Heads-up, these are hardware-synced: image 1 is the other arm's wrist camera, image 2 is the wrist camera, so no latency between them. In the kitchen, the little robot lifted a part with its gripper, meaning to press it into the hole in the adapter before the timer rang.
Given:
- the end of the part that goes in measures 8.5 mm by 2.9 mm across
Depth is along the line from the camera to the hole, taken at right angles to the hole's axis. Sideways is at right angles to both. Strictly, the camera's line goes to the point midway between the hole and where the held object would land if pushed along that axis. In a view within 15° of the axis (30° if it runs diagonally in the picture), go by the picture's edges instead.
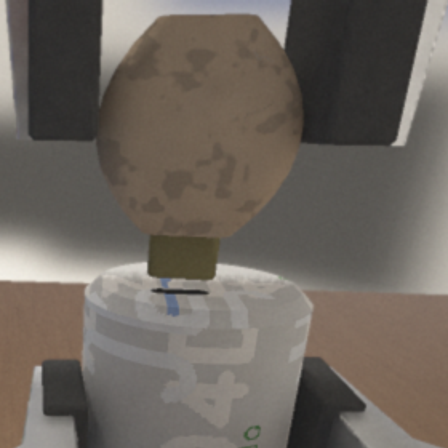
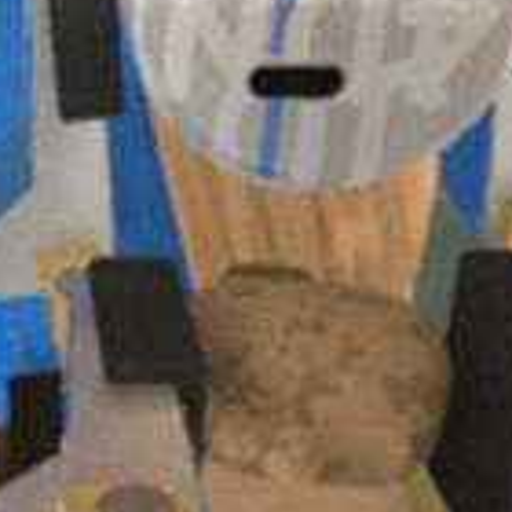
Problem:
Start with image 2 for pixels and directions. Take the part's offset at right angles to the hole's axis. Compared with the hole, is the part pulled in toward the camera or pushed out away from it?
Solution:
Pushed out
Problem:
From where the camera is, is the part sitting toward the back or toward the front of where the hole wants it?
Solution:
back
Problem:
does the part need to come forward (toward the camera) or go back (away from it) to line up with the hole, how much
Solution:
forward, 13.3 mm
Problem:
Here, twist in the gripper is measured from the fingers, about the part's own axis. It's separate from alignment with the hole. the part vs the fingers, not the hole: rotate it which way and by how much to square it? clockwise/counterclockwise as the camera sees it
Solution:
counterclockwise, 6°
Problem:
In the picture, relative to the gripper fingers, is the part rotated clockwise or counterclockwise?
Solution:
It's rotated clockwise.
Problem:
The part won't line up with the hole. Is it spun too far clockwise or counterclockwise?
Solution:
It's spun 4° too far clockwise.
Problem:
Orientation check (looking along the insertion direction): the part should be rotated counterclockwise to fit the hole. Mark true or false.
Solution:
True
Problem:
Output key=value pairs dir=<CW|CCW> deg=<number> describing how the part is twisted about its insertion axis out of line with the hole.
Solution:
dir=CW deg=4
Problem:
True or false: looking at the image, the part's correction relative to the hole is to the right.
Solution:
True
